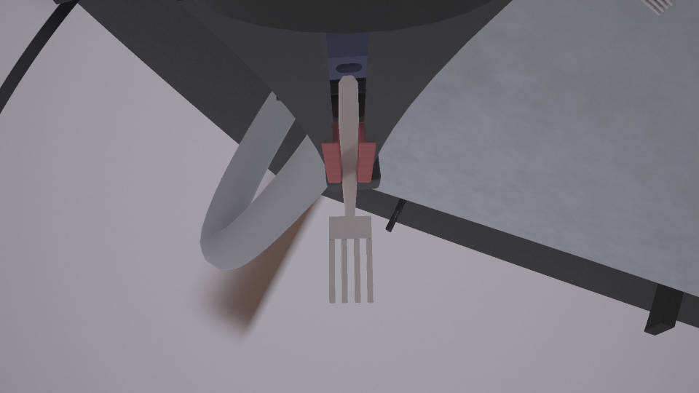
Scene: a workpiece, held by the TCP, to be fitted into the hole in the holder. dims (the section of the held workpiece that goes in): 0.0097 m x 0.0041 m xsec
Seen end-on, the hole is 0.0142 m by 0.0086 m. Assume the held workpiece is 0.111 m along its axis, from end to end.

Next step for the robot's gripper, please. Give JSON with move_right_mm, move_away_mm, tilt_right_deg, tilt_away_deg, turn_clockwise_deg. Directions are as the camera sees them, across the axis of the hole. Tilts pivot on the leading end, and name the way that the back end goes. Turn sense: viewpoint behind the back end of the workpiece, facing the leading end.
{"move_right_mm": 0.8, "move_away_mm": 7.0, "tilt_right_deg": 3, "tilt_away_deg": 1, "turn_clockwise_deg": -1}
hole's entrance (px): (348, 68)
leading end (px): (348, 76)
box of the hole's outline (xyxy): [335, 63, 362, 72]
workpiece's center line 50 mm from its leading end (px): (349, 168)
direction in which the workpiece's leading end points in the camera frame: [-0.01, -0.96, 0.29]
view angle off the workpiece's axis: 56 deg
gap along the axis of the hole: 10.3 mm
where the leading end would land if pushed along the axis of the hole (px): (346, 60)
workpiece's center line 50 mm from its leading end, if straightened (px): (355, 168)
